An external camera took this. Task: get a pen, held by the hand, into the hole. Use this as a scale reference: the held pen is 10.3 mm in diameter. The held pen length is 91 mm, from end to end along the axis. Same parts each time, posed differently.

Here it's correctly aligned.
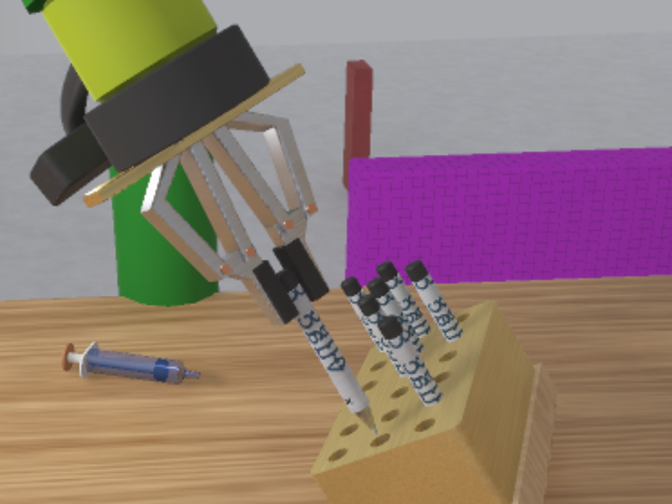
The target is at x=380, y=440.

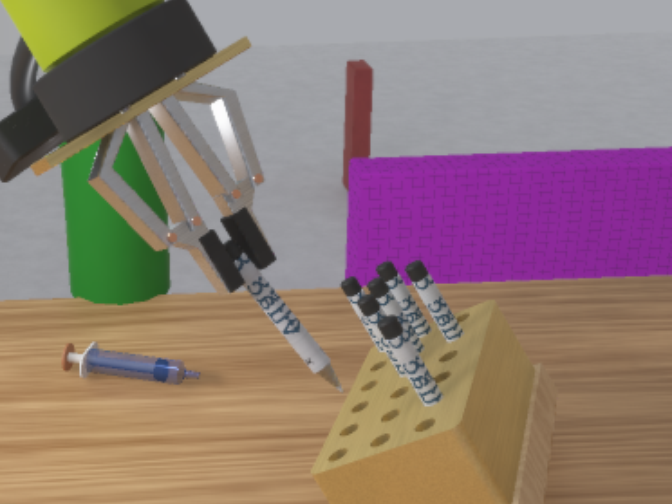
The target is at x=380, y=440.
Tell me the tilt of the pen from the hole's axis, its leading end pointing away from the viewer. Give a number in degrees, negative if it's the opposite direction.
-2
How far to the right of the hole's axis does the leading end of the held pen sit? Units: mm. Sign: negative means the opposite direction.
-4
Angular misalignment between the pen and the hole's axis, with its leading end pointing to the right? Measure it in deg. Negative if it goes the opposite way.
8
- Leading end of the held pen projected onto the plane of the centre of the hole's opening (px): x=372, y=440
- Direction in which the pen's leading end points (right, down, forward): [0.63, 0.78, 0.03]

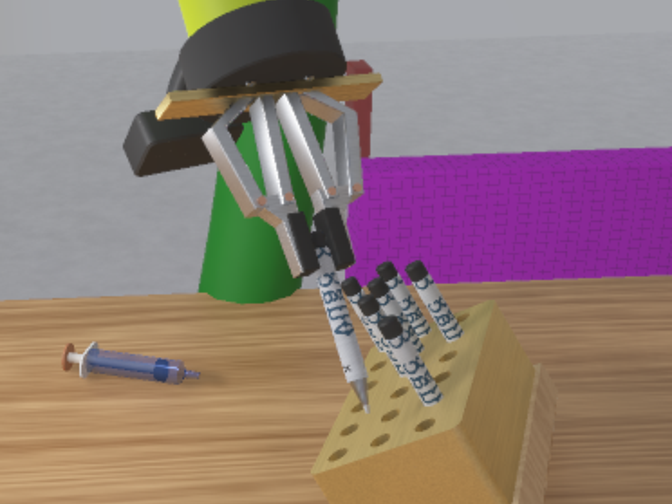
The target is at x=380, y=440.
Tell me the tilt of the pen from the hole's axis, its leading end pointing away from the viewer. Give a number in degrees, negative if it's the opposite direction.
-23
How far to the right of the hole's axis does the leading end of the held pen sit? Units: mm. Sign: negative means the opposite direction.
2
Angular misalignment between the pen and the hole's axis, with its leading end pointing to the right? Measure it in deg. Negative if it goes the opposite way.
-14
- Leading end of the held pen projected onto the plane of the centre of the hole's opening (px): x=384, y=440
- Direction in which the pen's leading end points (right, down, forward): [0.23, 0.92, -0.30]

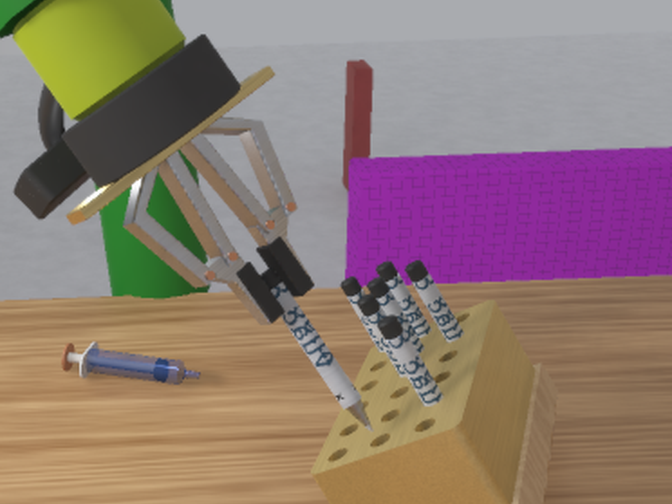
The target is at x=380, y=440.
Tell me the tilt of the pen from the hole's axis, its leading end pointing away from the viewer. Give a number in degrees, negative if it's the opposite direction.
-11
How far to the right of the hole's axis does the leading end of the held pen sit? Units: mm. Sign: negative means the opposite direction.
-1
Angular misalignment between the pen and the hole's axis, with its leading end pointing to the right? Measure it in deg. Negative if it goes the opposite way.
4
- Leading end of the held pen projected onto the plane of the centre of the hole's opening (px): x=378, y=442
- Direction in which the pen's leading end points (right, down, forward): [0.55, 0.82, -0.13]

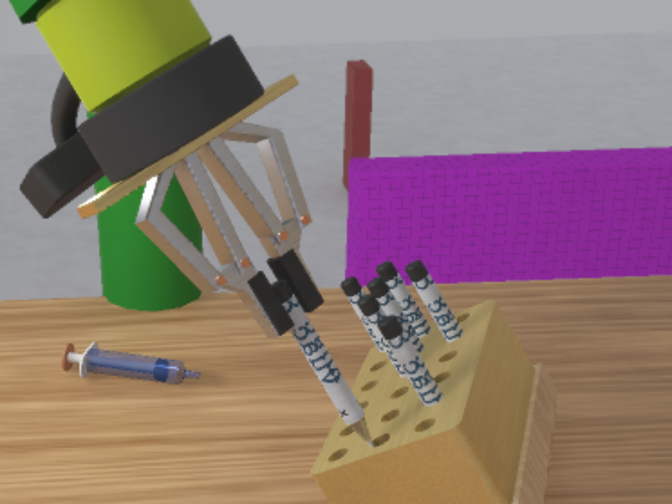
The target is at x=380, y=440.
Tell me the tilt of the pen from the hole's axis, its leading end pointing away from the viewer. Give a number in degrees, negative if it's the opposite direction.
0
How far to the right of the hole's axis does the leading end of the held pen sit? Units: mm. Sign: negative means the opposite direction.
-5
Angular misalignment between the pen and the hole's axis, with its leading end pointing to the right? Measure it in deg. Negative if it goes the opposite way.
0
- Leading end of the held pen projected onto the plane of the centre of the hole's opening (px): x=372, y=447
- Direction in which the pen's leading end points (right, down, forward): [0.52, 0.85, 0.07]

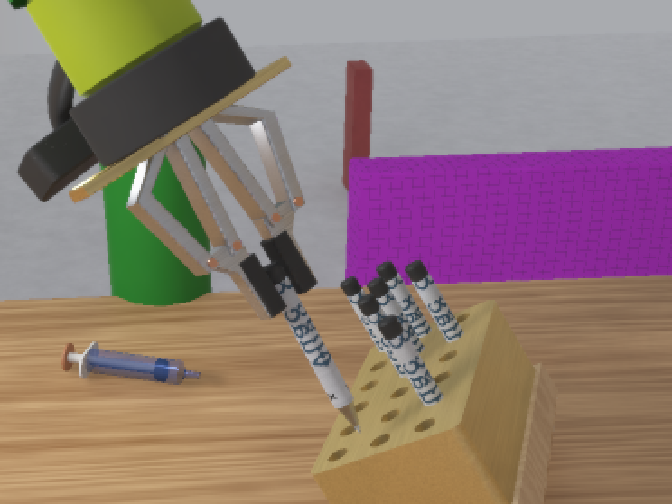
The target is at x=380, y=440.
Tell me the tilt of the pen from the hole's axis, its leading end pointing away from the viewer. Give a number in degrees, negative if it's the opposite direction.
-1
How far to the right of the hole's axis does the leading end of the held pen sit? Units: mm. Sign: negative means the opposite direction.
-6
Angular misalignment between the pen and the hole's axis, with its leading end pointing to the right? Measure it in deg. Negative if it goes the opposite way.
-2
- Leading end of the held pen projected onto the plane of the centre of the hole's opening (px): x=369, y=447
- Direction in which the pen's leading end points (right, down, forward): [0.48, 0.87, 0.06]

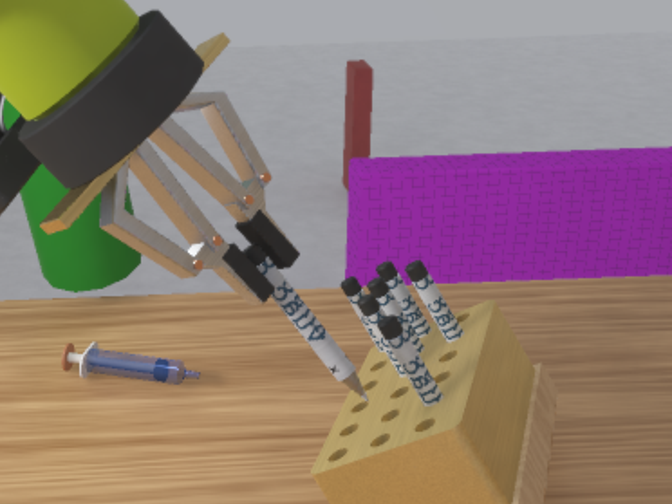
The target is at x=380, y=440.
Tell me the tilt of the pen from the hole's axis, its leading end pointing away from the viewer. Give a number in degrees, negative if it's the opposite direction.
-2
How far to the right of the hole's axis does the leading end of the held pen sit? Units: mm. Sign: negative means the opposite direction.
4
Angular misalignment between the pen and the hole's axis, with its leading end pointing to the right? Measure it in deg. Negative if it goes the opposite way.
7
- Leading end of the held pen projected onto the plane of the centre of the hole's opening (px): x=392, y=441
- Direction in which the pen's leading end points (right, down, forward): [0.62, 0.78, 0.03]

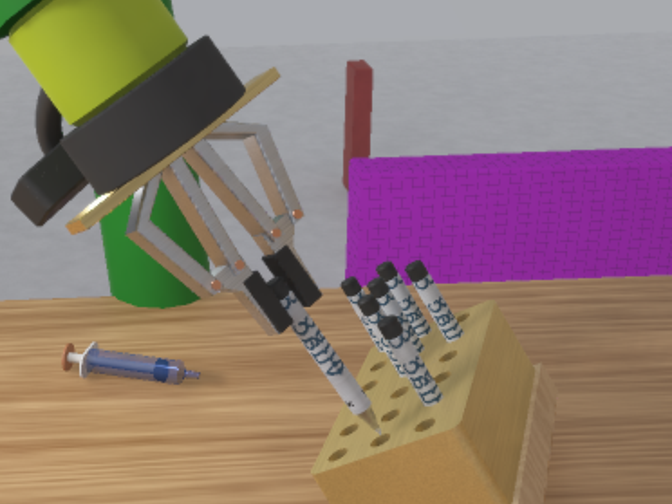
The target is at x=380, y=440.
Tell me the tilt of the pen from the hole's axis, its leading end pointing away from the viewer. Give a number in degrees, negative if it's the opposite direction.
2
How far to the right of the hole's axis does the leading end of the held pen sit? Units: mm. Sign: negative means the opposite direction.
2
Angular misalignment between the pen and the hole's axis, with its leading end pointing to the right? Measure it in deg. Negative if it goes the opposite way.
5
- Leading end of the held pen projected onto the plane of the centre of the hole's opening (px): x=384, y=439
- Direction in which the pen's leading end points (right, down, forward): [0.58, 0.80, 0.10]
